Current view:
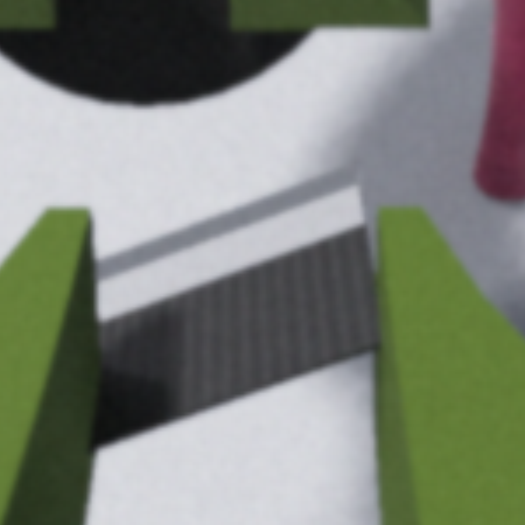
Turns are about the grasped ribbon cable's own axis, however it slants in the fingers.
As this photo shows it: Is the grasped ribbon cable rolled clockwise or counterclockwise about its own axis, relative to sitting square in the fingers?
Counterclockwise
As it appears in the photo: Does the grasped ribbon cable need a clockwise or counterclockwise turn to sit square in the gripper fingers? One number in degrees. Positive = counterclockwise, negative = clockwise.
-21.8
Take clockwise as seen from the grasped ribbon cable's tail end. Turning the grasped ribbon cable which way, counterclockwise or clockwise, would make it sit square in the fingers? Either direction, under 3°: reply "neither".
Clockwise
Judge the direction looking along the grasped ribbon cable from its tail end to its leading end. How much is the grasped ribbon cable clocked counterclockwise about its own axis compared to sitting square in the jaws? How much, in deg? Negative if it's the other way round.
21.8
